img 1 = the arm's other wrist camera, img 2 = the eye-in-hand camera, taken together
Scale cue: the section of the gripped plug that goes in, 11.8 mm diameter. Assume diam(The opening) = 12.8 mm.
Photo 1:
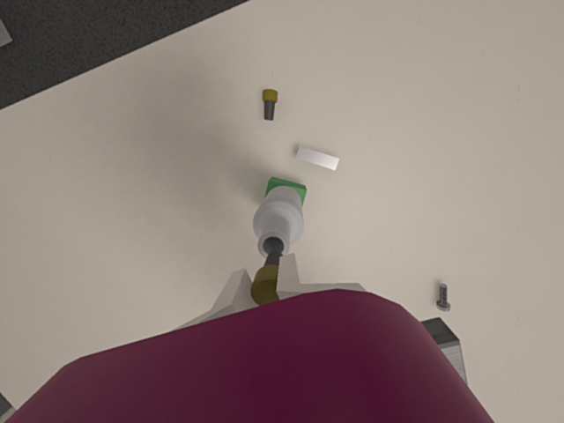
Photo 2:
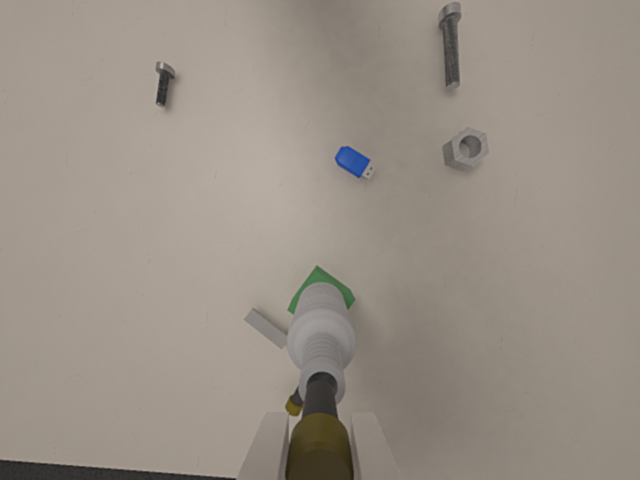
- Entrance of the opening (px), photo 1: (273, 246)
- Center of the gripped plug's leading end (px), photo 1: (275, 260)
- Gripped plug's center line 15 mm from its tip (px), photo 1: (272, 276)
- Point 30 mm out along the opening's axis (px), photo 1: (266, 276)
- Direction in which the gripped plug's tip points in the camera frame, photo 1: [0.06, -0.28, 0.96]
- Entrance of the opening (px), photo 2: (322, 387)
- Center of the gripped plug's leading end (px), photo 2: (319, 394)
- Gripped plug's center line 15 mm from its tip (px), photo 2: (319, 430)
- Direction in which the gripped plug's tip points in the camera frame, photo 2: [0.00, -0.03, 1.00]
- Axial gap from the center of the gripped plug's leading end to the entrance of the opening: 10 mm
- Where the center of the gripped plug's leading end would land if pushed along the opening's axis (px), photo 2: (320, 377)
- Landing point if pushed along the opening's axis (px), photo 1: (277, 251)
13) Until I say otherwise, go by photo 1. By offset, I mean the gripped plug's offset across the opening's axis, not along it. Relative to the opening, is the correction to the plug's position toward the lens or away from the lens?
Toward the lens
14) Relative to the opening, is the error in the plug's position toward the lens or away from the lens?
Away from the lens
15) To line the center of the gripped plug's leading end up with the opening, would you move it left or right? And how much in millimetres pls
3 mm left
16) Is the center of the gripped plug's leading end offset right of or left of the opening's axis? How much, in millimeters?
3 mm right
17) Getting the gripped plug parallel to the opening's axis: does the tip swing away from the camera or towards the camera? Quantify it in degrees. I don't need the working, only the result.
0 degrees
